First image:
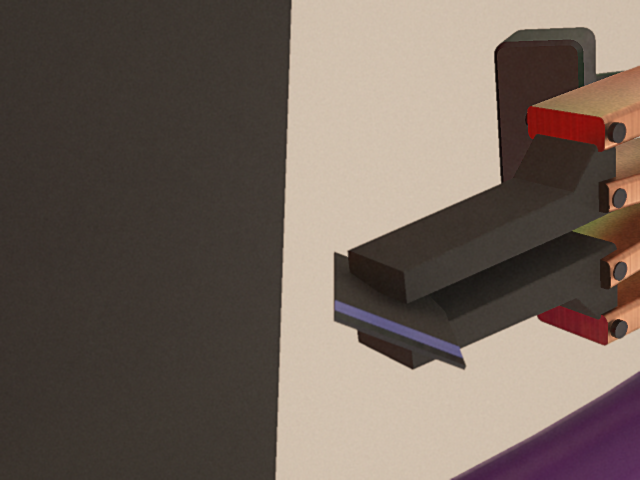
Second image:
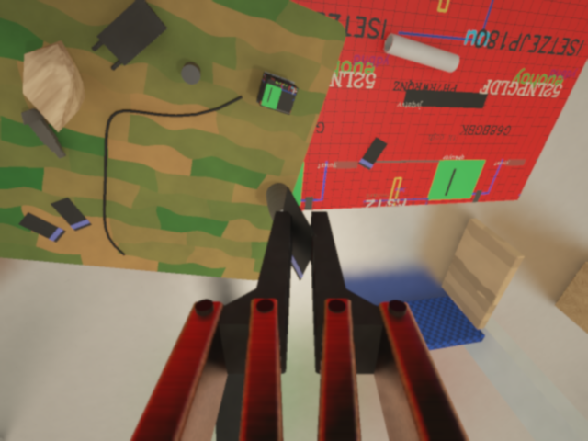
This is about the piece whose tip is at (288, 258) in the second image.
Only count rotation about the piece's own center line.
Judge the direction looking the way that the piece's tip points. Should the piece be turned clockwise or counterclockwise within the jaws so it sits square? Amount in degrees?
28° clockwise
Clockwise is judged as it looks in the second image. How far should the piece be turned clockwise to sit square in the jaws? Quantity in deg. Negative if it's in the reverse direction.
28
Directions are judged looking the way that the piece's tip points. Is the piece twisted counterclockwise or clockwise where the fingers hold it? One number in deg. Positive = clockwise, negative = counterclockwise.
-28
